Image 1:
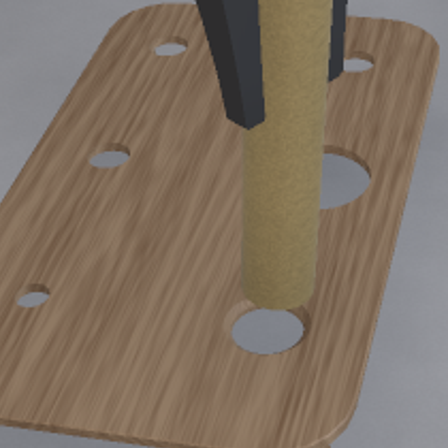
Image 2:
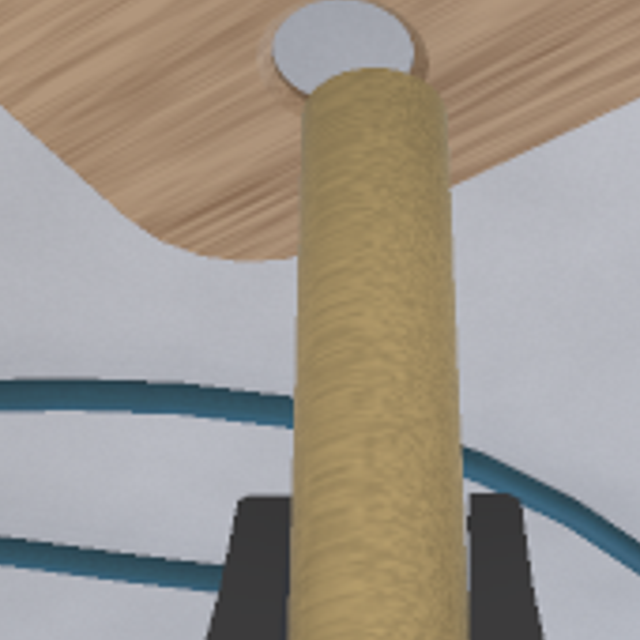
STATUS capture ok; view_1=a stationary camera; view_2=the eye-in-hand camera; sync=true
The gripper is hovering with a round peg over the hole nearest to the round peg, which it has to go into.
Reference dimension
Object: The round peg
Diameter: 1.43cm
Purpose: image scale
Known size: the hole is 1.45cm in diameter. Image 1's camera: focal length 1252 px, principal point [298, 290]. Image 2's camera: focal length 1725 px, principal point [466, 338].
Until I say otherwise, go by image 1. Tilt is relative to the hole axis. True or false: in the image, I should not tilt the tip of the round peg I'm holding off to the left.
True

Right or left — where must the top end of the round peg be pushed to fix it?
It must be pushed to the left.

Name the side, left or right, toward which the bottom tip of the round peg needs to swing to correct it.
right

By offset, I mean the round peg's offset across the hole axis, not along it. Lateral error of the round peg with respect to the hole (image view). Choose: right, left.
Right

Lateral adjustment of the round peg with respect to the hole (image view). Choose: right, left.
Left

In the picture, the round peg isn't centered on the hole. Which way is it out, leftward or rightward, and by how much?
Rightward, 2.6 mm

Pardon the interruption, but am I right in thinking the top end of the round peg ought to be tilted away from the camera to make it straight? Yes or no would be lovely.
Yes

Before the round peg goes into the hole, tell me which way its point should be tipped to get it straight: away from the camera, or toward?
Toward

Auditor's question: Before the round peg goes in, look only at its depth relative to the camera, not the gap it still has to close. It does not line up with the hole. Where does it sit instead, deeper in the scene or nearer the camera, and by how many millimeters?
Deeper in the scene, 2.1 mm

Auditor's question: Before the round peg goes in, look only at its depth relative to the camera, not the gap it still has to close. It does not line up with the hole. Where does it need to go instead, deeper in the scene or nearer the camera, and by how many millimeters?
Nearer the camera, 2.1 mm
